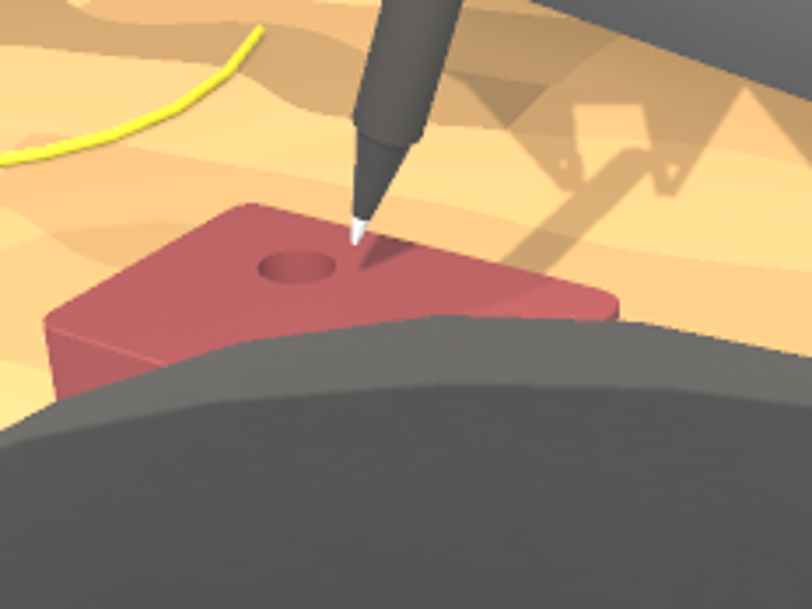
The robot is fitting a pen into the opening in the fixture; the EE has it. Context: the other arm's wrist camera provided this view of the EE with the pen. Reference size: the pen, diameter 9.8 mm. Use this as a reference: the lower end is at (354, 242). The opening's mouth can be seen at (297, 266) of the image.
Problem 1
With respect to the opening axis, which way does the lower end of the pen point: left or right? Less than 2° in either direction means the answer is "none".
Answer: Left
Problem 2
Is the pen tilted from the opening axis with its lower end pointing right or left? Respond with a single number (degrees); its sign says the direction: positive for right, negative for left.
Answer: -15
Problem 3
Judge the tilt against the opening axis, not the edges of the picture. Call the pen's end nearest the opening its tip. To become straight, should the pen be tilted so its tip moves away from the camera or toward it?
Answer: It should be tilted so its tip moves toward the camera.
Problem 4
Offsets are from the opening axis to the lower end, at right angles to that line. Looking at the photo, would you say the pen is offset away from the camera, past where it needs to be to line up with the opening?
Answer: No
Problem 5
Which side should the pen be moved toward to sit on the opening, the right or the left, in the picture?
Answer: left
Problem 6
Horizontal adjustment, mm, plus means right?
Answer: -8.4 mm
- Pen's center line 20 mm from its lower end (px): (389, 117)
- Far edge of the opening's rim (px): (297, 250)
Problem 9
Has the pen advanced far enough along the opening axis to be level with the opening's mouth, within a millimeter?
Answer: No
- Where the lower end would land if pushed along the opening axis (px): (355, 285)
